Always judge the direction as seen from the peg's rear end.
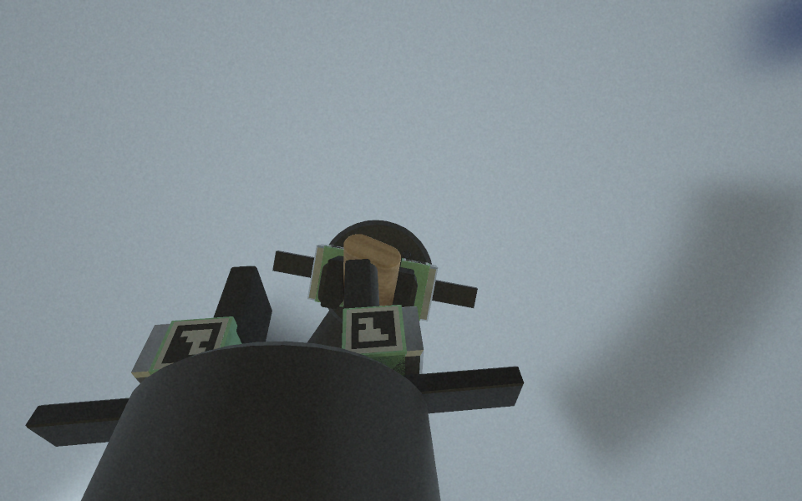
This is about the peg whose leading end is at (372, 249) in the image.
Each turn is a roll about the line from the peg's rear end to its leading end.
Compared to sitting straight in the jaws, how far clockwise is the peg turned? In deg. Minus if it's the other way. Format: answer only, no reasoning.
-16
